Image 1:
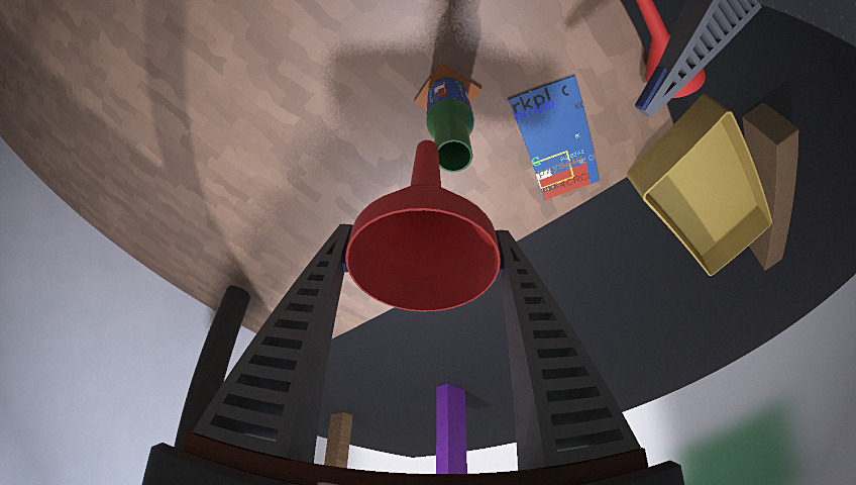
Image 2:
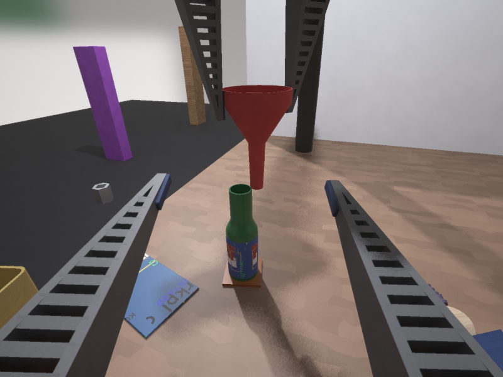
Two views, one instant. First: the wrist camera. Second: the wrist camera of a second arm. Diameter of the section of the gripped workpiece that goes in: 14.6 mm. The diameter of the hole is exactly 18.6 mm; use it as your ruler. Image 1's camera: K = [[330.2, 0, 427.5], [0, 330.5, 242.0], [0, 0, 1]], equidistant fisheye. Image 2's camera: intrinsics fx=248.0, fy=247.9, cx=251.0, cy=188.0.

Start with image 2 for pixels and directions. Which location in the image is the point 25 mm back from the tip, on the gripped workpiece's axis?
(256, 161)
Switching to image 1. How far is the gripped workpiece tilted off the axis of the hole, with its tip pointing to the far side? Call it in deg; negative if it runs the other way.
0
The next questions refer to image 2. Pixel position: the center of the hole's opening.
(240, 188)
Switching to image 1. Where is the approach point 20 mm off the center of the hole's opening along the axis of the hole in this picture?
(455, 176)
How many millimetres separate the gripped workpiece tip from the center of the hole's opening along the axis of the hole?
0.4 mm
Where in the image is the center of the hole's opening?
(453, 156)
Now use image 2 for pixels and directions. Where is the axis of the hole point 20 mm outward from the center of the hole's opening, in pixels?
(239, 168)
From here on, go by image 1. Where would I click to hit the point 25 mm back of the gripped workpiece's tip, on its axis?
(426, 174)
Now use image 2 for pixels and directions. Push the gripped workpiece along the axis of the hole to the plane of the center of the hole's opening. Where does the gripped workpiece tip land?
(256, 187)
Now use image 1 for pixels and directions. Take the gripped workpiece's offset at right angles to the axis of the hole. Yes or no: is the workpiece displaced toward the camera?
Yes
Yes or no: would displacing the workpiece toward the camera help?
No
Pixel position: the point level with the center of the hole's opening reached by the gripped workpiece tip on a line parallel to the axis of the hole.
(427, 149)
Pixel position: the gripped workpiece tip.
(427, 149)
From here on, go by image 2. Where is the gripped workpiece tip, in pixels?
(256, 186)
